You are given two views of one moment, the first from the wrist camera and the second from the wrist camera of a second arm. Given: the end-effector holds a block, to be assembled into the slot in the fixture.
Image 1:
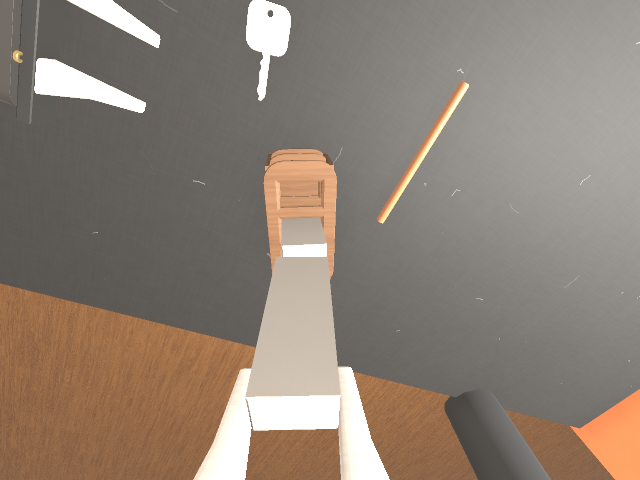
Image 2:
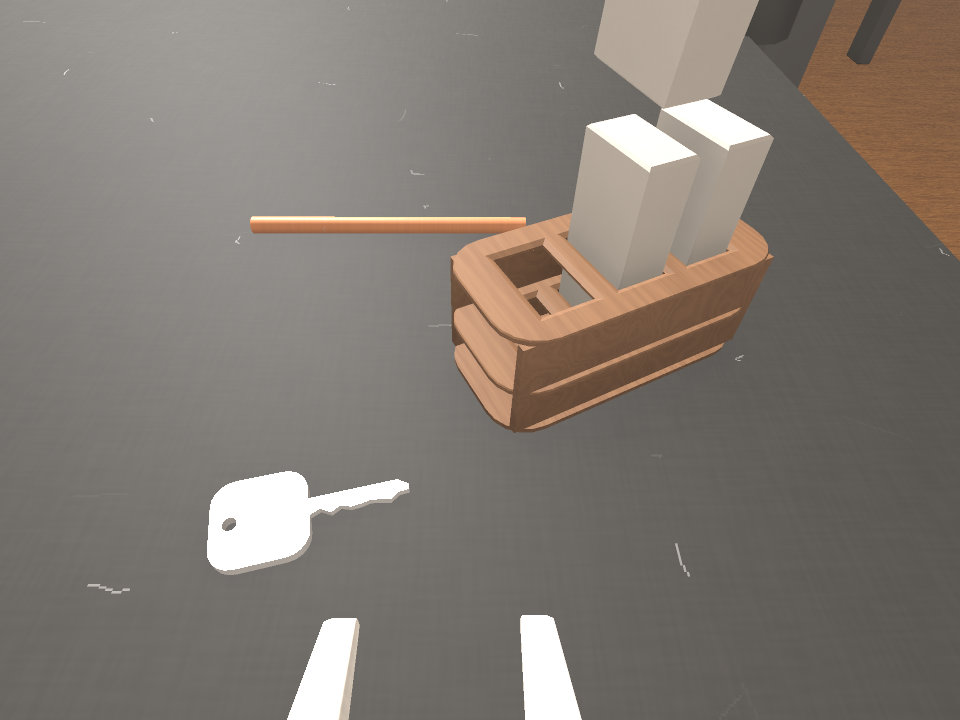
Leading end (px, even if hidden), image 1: x=302, y=269
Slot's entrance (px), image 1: x=300, y=195
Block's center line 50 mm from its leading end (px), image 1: x=298, y=339
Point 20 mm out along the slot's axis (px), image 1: x=301, y=205
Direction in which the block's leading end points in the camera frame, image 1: [-0.02, -0.48, 0.88]
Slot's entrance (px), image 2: x=542, y=276
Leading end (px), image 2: x=654, y=77
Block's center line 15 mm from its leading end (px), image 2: x=674, y=9
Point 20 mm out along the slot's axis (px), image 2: x=550, y=220
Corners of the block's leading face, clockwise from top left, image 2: x=598, y=58, x=646, y=49, x=713, y=97, x=663, y=109
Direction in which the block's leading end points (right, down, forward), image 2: [-0.07, 0.61, 0.79]
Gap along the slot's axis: 55.7 mm
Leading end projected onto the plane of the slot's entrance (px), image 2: x=610, y=259
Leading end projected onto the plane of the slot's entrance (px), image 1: x=298, y=226

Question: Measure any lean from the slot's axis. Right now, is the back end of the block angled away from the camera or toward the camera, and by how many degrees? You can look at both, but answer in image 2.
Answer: Toward the camera, 4 degrees

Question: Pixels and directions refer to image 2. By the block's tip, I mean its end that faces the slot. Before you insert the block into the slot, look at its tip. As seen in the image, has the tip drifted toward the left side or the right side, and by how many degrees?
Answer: The left side, 3 degrees

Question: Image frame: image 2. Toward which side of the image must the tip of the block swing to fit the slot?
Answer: Right

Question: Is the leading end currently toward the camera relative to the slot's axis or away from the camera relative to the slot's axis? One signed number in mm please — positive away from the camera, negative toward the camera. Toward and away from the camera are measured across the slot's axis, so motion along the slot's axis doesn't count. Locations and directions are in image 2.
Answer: 14.0

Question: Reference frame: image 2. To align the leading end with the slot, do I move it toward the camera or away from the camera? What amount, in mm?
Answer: Toward, 14.0 mm
